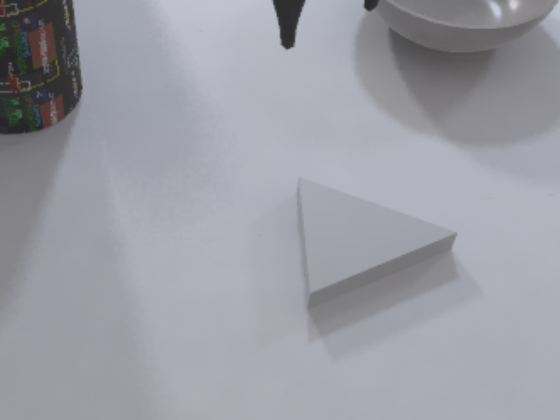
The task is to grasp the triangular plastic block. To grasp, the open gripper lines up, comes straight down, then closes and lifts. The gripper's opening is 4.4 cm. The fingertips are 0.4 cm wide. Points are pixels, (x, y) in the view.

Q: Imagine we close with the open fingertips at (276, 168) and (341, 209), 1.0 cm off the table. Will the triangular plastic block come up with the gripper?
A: No.
